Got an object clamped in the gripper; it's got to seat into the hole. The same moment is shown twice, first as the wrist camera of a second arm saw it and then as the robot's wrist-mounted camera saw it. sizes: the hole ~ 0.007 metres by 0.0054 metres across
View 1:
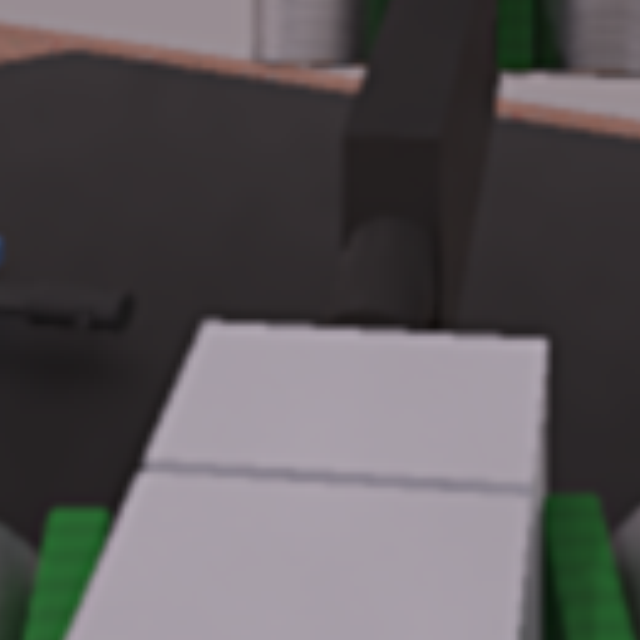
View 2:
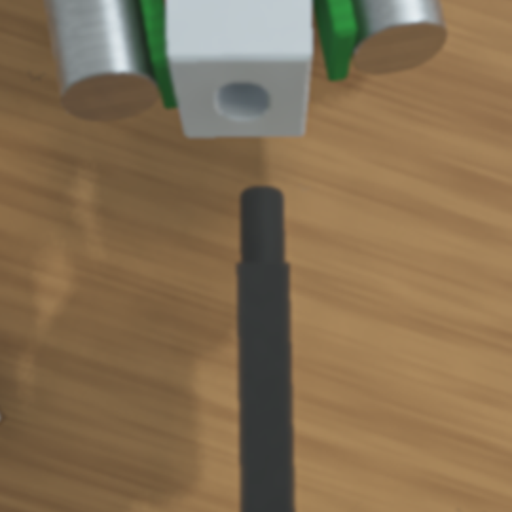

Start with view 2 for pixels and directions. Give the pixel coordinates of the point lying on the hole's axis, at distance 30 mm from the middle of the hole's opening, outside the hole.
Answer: (247, 384)

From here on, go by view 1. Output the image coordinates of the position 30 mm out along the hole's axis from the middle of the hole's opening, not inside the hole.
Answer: (446, 188)

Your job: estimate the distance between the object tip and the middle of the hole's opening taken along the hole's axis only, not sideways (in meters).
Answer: 0.0105

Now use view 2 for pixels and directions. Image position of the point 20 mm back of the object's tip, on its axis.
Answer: (265, 388)

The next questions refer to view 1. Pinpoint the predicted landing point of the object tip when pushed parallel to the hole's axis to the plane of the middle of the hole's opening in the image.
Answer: (333, 492)

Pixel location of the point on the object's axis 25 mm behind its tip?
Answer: (424, 150)

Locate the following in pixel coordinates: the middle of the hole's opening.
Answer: (377, 494)

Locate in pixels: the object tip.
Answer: (367, 365)

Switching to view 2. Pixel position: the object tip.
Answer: (261, 197)

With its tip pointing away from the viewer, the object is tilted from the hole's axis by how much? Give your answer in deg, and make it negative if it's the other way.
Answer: 0

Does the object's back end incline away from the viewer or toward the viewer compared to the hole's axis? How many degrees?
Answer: 0°

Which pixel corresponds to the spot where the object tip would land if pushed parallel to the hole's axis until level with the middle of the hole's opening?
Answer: (260, 102)

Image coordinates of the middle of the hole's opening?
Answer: (242, 102)
